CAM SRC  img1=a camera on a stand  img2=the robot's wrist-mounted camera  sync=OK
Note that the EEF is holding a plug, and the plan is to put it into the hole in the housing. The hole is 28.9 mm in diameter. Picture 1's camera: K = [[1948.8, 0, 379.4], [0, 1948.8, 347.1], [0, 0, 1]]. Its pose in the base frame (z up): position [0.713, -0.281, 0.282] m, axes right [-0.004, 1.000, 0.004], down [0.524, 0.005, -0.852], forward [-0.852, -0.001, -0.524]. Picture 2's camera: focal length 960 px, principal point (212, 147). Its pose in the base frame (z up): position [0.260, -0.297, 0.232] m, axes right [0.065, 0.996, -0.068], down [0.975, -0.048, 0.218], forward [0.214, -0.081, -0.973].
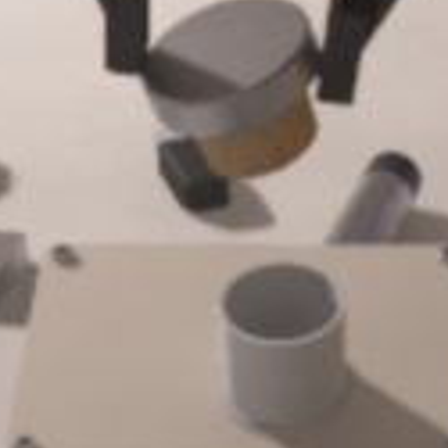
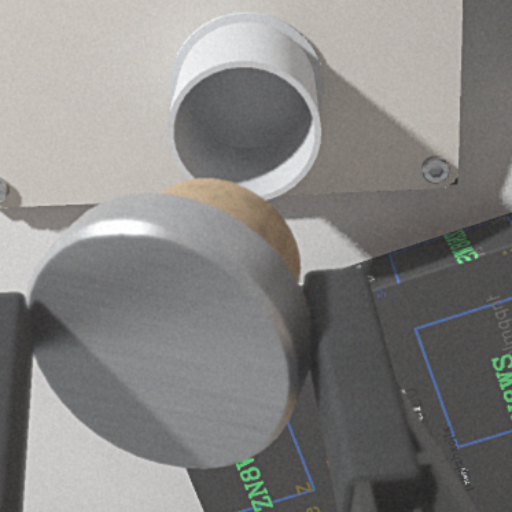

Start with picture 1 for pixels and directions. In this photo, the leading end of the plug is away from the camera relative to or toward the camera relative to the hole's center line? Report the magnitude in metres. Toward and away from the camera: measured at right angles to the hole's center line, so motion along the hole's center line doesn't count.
away, 0.0002 m
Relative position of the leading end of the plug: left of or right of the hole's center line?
left
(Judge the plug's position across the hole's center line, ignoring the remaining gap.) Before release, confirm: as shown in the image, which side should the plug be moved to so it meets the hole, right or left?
Right
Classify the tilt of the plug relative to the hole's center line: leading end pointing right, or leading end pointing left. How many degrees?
right, 17°
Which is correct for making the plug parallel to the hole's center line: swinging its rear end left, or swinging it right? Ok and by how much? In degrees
right, 17°
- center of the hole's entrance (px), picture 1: (281, 301)
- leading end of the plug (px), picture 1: (262, 141)
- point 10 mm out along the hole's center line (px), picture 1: (280, 270)
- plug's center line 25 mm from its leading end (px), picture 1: (226, 54)
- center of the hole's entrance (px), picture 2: (243, 134)
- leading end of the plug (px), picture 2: (219, 254)
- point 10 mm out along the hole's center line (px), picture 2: (242, 154)
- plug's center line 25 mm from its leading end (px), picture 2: (158, 347)
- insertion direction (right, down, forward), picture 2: [0.05, -0.40, 0.91]
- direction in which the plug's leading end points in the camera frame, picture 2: [0.34, -0.41, 0.85]
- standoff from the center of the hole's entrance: 0.0487 m
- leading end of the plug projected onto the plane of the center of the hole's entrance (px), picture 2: (230, 134)
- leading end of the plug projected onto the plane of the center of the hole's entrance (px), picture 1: (270, 301)
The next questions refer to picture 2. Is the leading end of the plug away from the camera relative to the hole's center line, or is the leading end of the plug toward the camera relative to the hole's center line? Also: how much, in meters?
away, 0.0003 m
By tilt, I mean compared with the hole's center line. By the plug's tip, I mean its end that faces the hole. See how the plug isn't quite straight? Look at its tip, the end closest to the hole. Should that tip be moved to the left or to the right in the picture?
Left
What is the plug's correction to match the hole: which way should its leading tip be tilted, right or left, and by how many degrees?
Left, 16 degrees
